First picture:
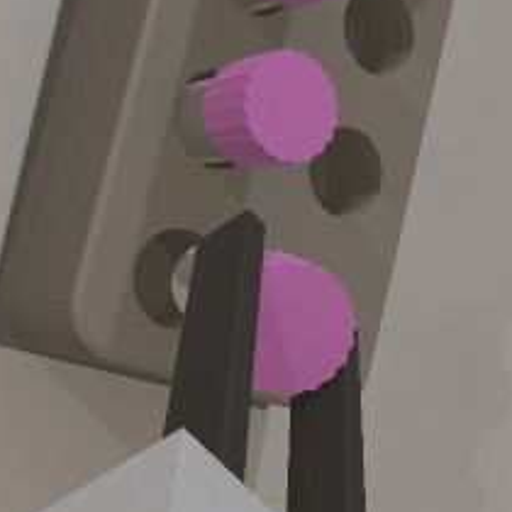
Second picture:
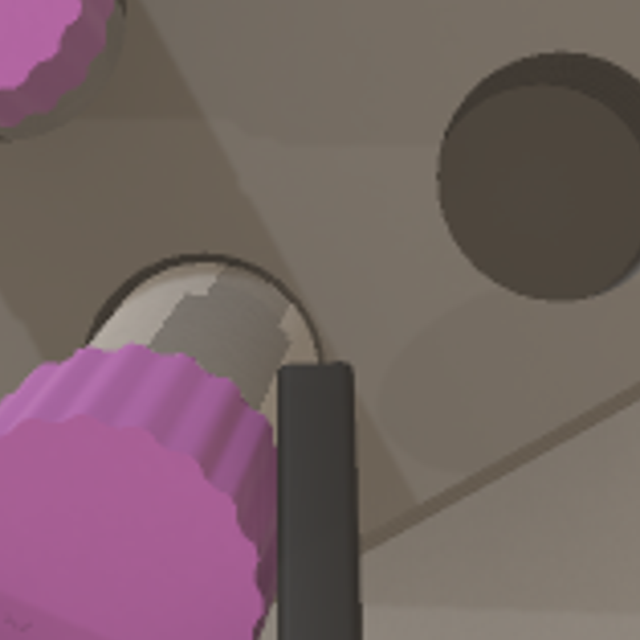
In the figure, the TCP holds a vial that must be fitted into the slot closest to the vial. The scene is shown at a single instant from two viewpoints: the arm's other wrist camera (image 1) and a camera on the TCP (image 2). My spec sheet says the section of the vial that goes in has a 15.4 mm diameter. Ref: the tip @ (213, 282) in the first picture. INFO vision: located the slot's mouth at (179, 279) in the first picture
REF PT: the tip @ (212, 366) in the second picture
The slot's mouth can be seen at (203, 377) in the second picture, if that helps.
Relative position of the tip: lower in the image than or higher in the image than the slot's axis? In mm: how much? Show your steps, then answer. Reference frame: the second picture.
Tip at (212, 366), slot at (203, 377)
Gap along the axis ≈ 9.9 mm
Pushed straight in, it lands at (221, 366)
Its miss has a component of 10.8 px toward the top of the picture
Scale that way ≈ 13.36 px/mm
Offset = 10.8 / 13.36 = 0.8 mm
=> higher, 0.8 mm

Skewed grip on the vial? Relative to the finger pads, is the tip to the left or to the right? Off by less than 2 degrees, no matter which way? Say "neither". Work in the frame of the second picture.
right

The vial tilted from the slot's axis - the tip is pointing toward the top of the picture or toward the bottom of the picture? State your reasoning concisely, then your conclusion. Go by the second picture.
Tip at (212, 366)
30 mm back along its center line: (131, 505)
If it were straight, that would be at (175, 365)
The difference has a component of 141.2 px toward the bottom of the picture
At about 17.38 px/mm, that's 141.2 / 17.38 = 8.1 mm
Its rear end leans asin(8.1 / 30) = 16° that way, so its tip points toward the top of the picture
=> up
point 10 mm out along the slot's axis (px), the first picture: (206, 280)
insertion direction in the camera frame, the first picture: [-0.59, -0.03, 0.80]
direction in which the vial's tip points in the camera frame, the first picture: [-0.36, -0.16, 0.92]
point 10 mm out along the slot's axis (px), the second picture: (192, 377)
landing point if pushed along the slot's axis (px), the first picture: (186, 281)
